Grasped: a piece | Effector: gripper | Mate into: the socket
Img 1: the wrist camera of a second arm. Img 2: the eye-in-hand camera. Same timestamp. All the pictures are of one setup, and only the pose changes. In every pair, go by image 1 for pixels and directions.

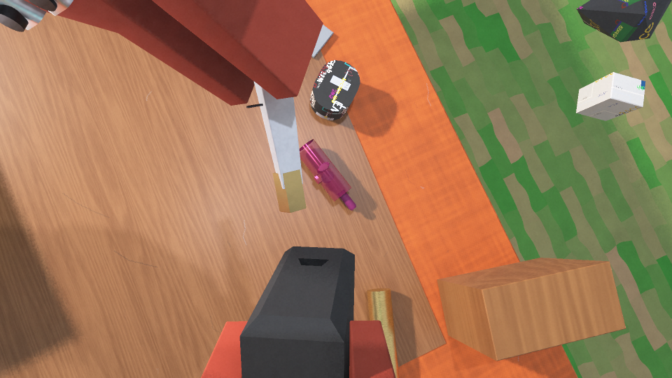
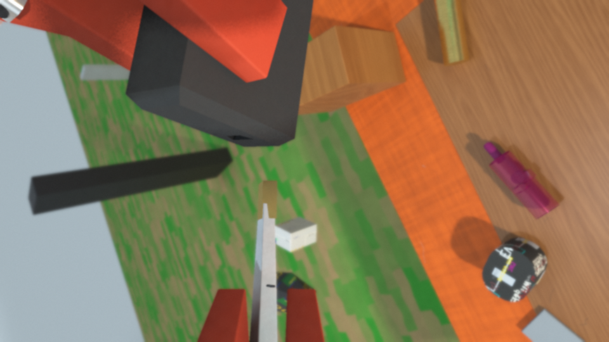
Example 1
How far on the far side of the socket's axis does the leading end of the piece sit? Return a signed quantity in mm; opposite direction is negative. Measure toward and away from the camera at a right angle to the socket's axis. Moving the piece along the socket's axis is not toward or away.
6.8
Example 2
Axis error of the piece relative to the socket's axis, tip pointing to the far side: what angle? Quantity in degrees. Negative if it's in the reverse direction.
-1
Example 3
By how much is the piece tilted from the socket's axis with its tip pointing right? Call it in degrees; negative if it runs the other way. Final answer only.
9
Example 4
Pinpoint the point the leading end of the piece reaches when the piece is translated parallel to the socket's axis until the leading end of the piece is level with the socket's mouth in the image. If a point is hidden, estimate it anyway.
(295, 248)
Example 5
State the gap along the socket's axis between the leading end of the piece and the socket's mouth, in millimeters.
8.3 mm

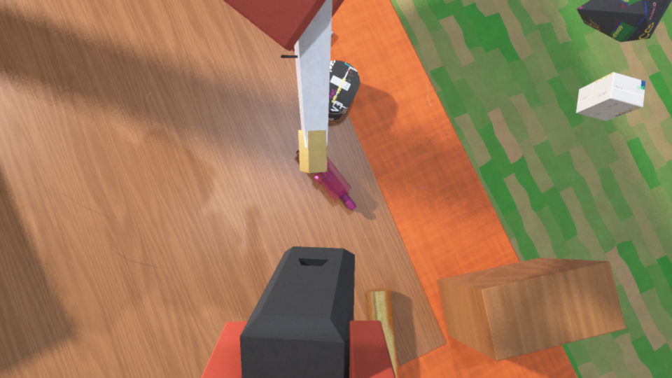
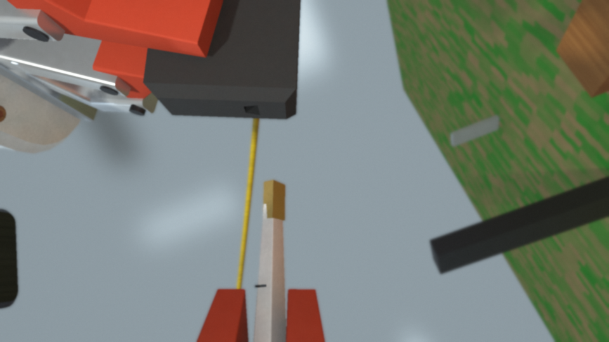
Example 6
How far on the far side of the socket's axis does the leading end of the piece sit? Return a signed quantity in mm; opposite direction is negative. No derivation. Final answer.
5.6
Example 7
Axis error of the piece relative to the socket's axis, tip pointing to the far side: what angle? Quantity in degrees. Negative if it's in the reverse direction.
-2
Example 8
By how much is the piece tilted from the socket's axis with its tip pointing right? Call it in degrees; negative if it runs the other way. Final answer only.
1
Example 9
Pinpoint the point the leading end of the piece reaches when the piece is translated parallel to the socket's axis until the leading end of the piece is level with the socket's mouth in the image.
(316, 250)
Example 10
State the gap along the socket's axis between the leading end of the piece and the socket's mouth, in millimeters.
16.1 mm

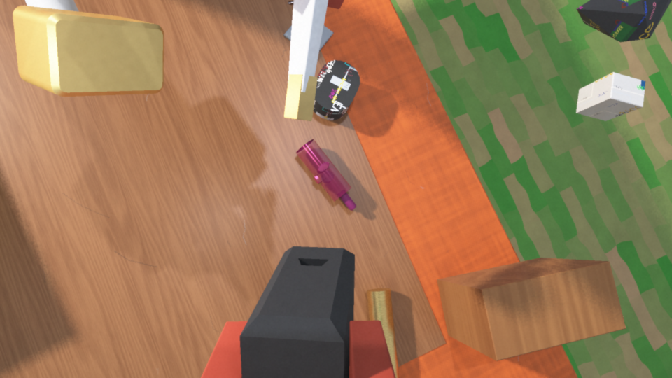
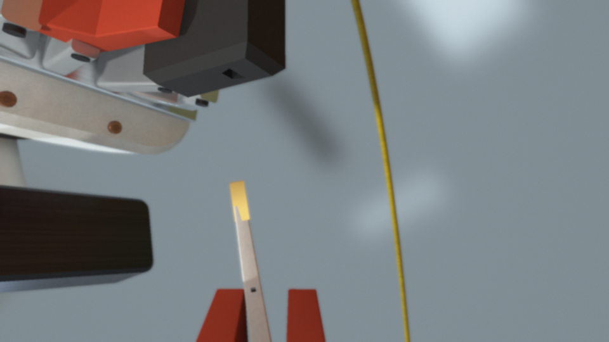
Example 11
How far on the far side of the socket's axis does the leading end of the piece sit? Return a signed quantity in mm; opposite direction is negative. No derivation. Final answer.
5.2
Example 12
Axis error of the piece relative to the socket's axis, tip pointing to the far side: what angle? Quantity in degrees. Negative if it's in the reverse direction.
-6
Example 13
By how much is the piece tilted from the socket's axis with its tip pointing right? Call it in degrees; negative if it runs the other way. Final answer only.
-8
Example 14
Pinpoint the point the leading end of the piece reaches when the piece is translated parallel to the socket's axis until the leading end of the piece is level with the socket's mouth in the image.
(297, 251)
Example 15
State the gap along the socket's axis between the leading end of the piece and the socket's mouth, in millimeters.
26.0 mm

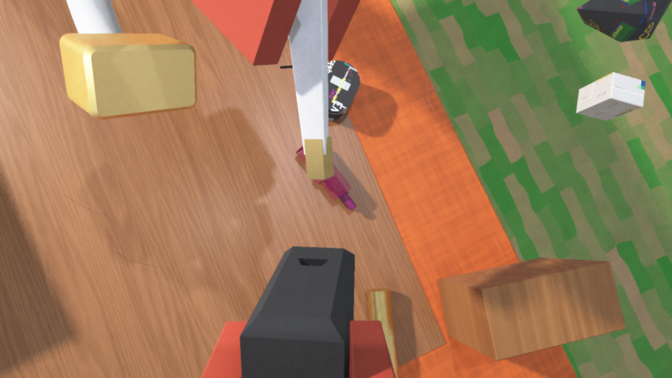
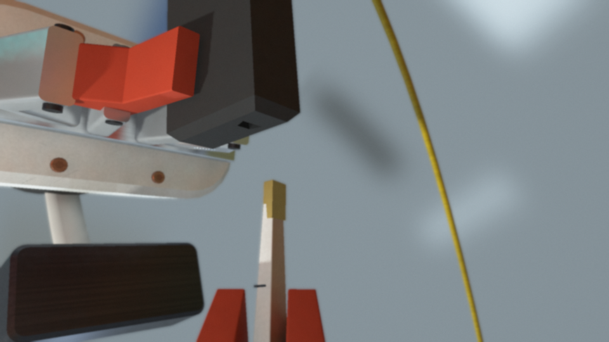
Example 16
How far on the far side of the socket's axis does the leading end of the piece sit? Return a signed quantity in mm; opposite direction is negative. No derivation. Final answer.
6.7
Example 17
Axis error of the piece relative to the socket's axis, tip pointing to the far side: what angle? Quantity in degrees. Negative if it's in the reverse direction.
2
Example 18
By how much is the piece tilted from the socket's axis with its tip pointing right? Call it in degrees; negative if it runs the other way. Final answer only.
4
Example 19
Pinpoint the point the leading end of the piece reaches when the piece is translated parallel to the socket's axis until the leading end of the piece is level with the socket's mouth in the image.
(318, 248)
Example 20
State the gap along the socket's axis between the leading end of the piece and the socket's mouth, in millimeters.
14.6 mm

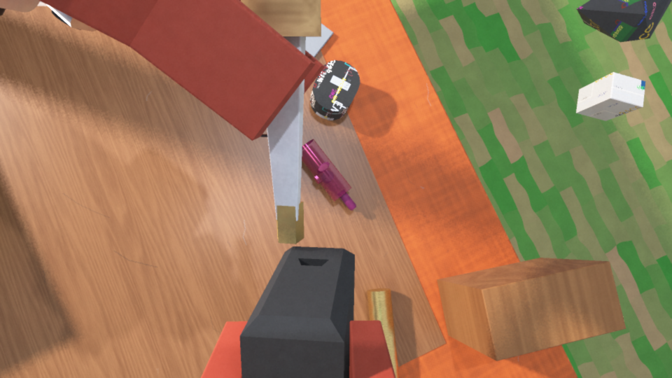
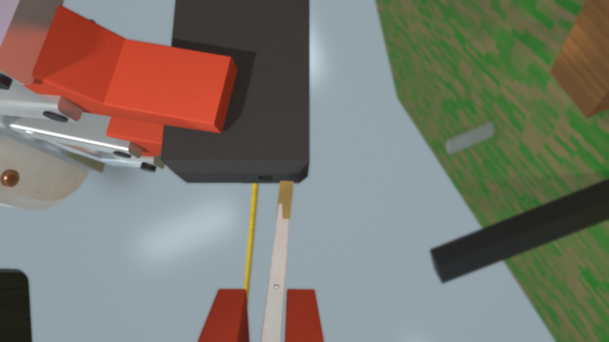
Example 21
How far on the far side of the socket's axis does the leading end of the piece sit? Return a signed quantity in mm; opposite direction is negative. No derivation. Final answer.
5.7
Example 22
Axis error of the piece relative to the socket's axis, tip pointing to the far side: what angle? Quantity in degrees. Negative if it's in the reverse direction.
5
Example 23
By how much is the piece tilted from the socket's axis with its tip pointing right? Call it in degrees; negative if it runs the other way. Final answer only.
1
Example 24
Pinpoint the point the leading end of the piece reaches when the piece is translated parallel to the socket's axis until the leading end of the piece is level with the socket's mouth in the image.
(289, 251)
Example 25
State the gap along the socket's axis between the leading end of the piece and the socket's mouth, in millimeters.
2.2 mm
